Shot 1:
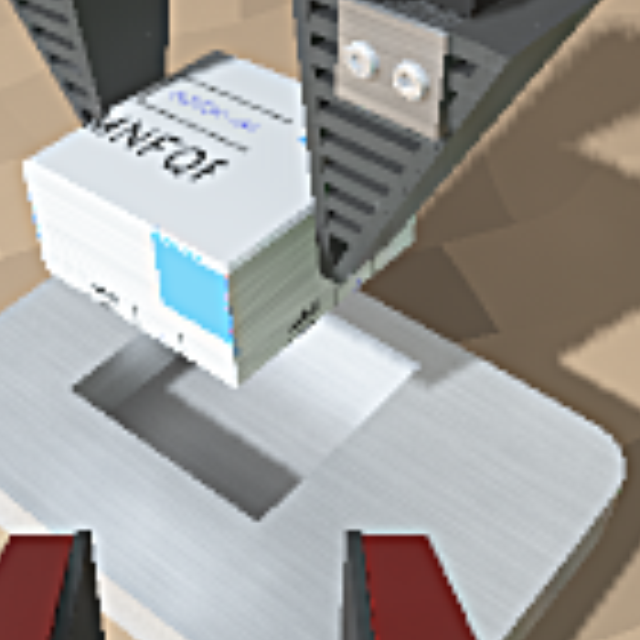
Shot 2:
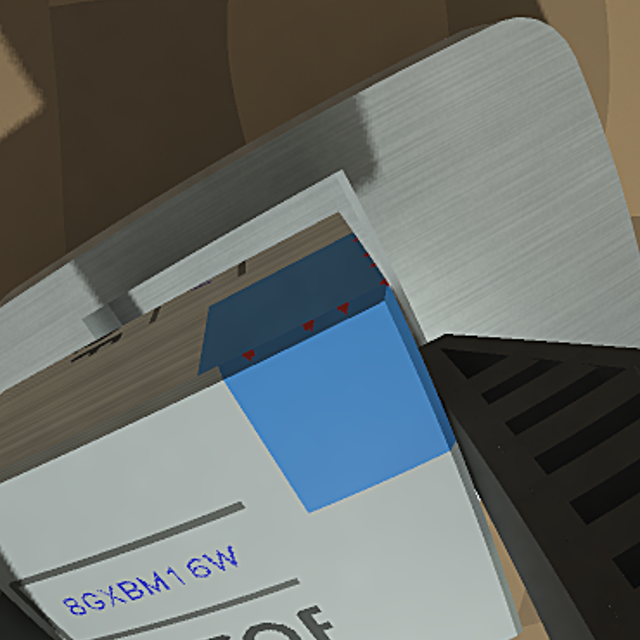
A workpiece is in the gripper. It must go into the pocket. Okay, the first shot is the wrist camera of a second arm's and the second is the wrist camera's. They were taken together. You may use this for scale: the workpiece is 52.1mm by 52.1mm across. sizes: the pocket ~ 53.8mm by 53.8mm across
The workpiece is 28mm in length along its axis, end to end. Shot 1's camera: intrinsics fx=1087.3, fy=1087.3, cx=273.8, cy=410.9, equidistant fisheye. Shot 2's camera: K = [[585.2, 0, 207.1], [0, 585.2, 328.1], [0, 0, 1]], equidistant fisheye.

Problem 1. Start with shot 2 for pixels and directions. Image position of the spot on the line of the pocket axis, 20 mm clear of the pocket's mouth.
[290, 422]
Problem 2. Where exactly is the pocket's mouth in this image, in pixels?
[280, 366]
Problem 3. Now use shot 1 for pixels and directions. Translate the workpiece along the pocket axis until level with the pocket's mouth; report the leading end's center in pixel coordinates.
[235, 356]
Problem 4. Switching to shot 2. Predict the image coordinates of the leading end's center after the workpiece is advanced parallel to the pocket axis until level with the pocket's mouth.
[245, 368]
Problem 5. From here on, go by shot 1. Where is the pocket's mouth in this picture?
[245, 376]
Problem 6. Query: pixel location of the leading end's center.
[229, 256]
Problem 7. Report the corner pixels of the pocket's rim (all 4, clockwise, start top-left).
[68, 388], [235, 259], [421, 365], [258, 522]
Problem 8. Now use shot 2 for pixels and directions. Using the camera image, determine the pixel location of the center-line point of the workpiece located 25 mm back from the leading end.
[249, 585]
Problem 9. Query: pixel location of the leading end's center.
[250, 455]
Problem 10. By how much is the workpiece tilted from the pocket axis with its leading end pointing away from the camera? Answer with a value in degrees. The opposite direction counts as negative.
-0.9
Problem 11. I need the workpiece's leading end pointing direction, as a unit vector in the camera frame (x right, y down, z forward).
[0.06, -0.40, 0.92]
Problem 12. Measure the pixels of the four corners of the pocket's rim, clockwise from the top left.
[81, 319], [342, 169], [455, 407], [228, 517]
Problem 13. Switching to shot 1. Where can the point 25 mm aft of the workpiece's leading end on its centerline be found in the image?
[220, 153]
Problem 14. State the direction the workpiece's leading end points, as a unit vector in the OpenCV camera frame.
[0.04, 0.67, 0.74]
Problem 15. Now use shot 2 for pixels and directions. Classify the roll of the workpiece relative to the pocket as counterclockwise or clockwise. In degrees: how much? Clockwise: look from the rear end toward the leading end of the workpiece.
Clockwise, 0.9 degrees
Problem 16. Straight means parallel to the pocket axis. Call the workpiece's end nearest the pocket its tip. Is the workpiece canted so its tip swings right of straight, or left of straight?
Right
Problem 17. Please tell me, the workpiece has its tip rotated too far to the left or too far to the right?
Too far to the right.
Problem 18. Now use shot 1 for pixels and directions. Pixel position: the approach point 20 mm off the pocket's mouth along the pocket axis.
[242, 309]
